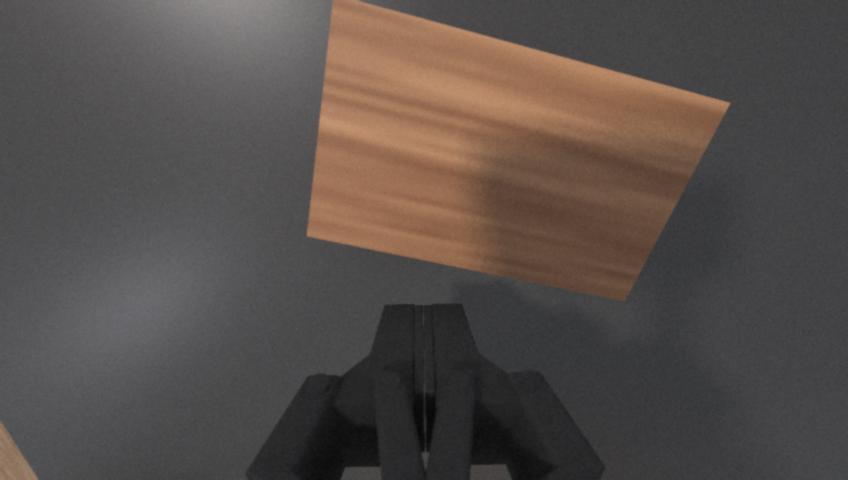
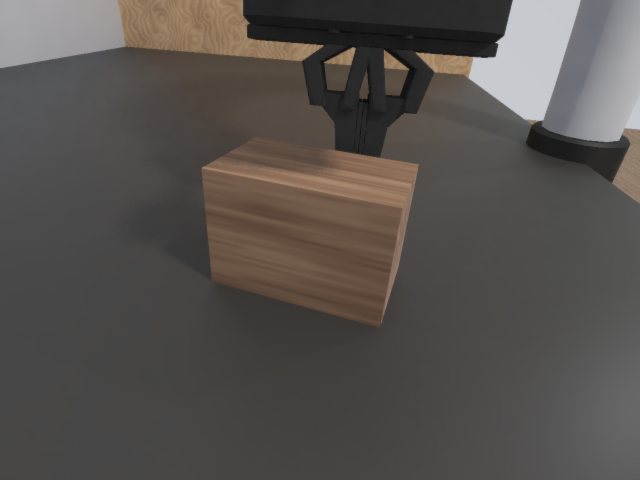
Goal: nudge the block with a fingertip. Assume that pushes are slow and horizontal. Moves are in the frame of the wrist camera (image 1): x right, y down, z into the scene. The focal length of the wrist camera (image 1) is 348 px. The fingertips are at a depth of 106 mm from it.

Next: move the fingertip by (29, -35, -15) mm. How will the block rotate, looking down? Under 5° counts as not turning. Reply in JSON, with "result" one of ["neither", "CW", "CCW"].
{"result": "CCW"}

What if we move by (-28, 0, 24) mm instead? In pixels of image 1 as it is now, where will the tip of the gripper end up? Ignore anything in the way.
(347, 316)

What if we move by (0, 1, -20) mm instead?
(423, 362)
